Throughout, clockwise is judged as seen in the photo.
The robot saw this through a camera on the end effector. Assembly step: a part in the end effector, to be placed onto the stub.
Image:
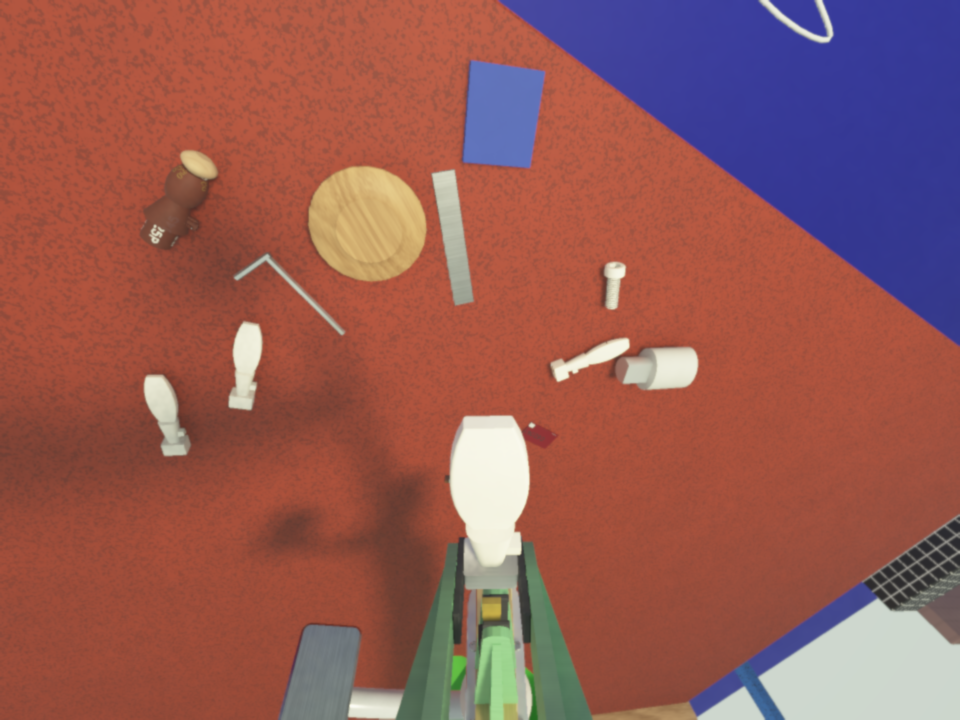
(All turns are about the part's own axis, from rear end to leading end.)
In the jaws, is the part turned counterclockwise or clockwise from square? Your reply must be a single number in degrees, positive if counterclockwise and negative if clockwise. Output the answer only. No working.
0
